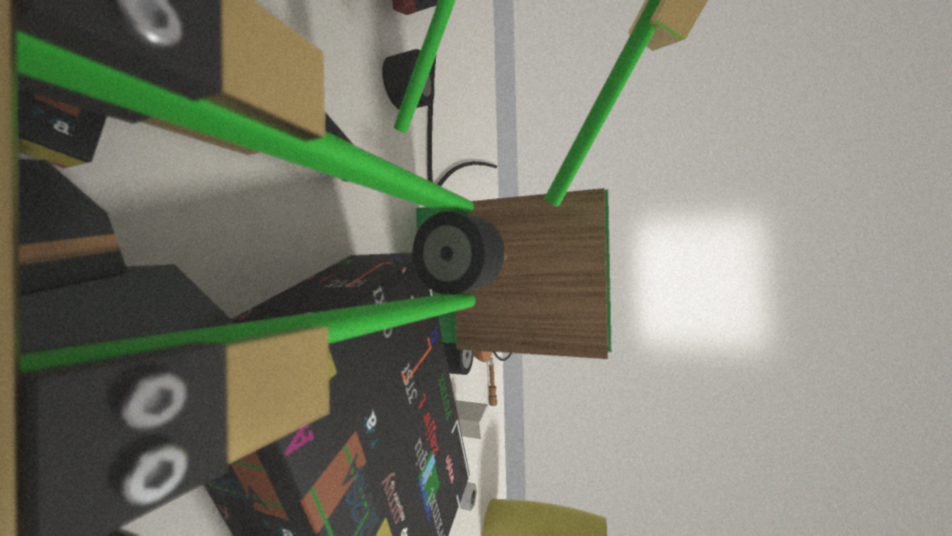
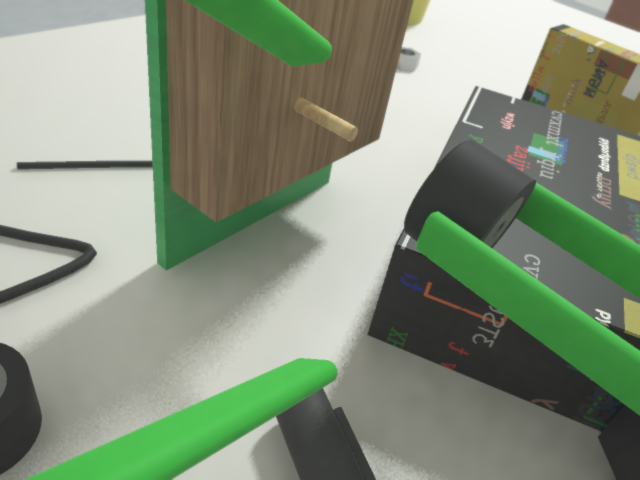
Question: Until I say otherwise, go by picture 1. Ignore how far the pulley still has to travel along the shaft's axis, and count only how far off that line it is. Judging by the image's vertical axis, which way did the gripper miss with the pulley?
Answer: Up
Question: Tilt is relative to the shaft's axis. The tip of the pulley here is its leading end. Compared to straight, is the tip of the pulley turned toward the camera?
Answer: Yes
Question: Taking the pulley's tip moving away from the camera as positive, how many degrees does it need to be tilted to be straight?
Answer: 7°
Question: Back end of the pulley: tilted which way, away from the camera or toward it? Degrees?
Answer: Away from the camera, 7°
